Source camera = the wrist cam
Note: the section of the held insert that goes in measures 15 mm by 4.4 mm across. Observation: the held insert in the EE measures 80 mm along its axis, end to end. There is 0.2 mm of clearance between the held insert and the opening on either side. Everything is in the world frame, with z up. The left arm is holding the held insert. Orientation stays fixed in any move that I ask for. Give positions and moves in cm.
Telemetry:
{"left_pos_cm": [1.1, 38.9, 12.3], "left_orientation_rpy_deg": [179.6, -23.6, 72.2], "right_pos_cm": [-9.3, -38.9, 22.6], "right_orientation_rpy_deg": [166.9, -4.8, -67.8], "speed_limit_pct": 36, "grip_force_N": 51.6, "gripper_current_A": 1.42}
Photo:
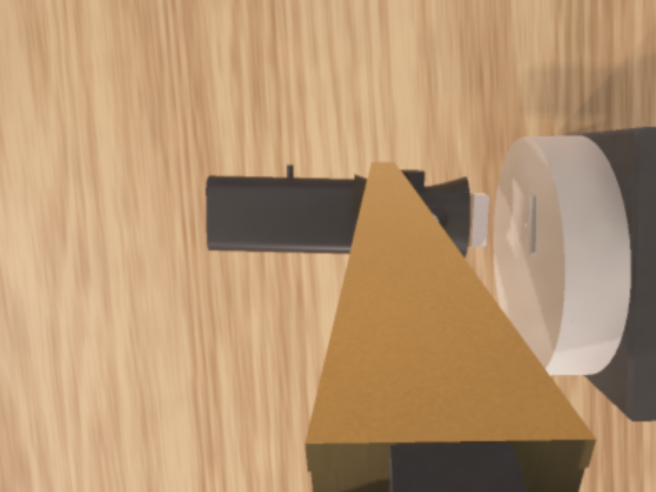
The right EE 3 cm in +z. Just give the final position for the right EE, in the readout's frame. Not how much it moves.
[-9.3, -38.9, 25.6]
